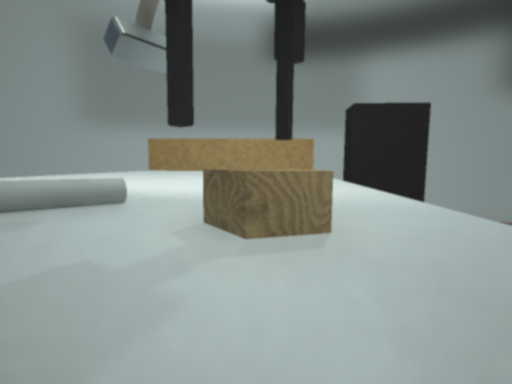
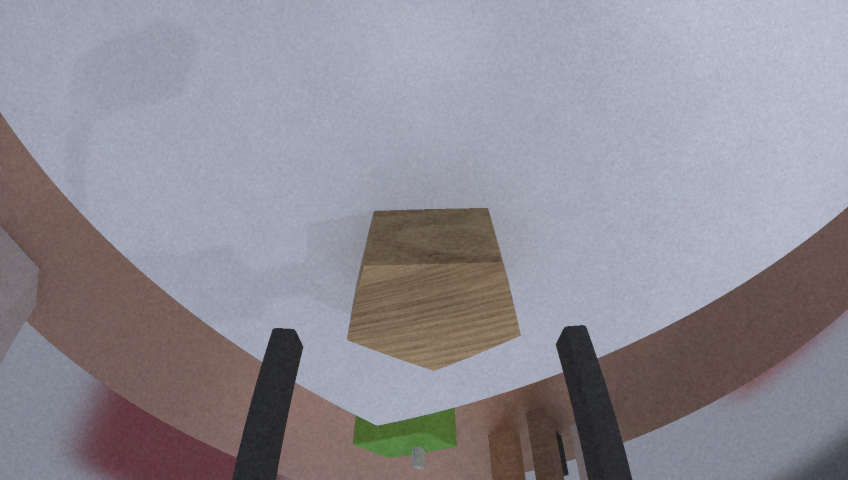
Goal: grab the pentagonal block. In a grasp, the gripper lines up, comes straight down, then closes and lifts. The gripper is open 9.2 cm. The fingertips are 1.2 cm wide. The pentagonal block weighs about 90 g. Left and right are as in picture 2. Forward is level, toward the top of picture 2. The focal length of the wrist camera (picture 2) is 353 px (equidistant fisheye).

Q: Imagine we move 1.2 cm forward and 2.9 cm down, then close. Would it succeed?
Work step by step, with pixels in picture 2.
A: Open fingertips: (310, 257) and (546, 256)
Their height above the table: 2.8 cm
Way in: clear.
The fingers overlap it by 0.6 cm from their tips.
Width at the pads: 5.4 cm
Once gripped, the pads press on it about 20° from head-on.
Weight: about 90 g
Center of mass: (432, 292), 3.2 cm horizontally from the middle of where it's gripped
The pads can hold that.
Answer: Yes.

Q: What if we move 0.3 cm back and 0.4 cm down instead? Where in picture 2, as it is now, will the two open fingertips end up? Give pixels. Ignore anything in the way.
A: (304, 333) and (553, 331)
